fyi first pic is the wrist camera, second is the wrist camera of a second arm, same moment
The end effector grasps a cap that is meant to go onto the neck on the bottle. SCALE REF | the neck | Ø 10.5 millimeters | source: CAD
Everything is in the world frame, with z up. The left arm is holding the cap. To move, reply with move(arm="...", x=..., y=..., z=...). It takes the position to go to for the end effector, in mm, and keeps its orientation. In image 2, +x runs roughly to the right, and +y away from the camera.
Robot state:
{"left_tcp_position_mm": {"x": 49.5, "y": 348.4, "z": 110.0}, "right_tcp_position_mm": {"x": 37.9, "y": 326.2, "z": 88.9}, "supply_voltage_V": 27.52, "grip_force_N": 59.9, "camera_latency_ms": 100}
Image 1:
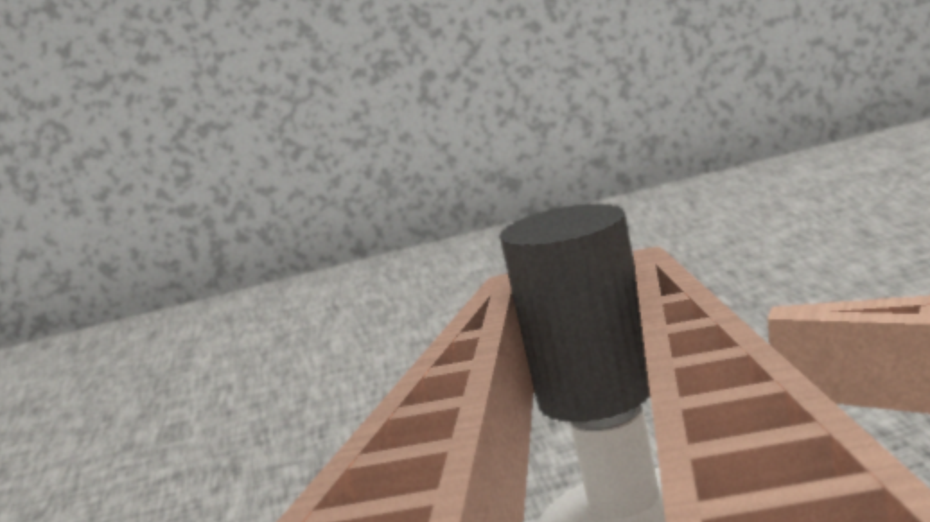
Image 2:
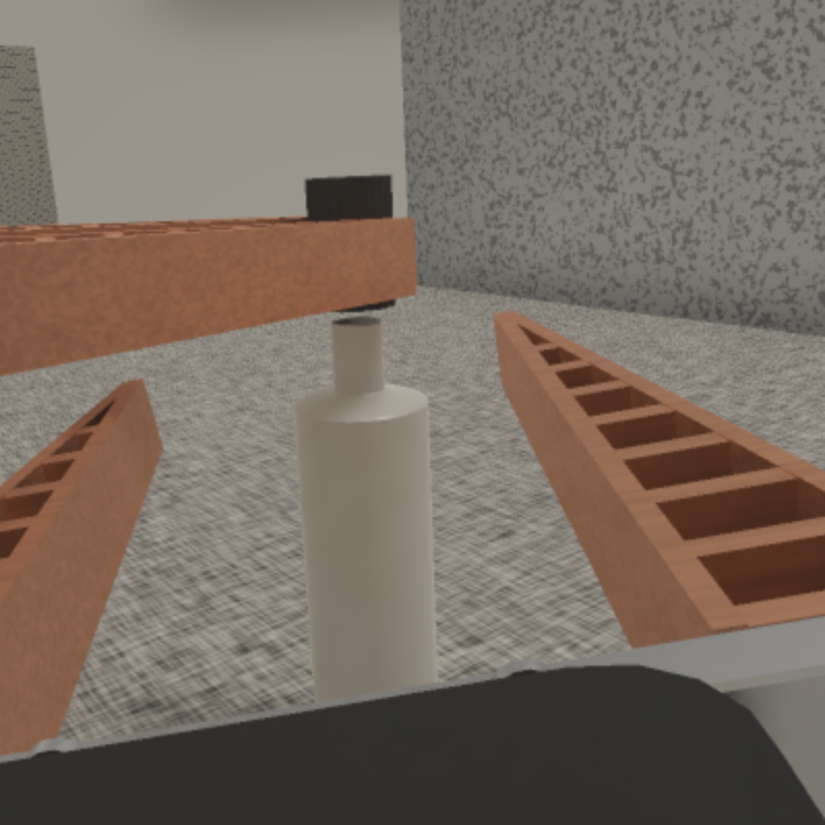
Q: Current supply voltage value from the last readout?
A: 27.52 V

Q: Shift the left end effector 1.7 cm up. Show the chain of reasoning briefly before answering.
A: Now at {"x": 49.5, "y": 348.4, "z": 110.0}
Move by {"x": 0.0, "y": 0.0, "z": 17.0}
x: 49.5 + 0.0 = 49.5
y: 348.4 + 0.0 = 348.4
z: 110.0 + 17.0 = 127.0
Answer: move(arm="left", x=49.5, y=348.4, z=127.0)
